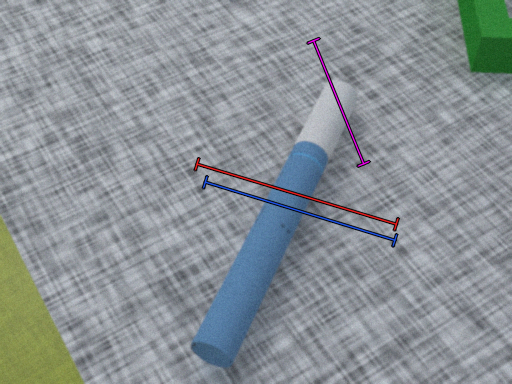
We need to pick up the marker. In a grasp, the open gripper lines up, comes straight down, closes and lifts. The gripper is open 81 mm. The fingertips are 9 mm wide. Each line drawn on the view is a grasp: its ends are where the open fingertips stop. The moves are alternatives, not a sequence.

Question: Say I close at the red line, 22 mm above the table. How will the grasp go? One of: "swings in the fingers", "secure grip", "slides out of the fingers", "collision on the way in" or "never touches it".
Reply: never touches it

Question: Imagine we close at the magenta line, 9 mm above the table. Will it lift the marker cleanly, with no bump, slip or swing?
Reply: No
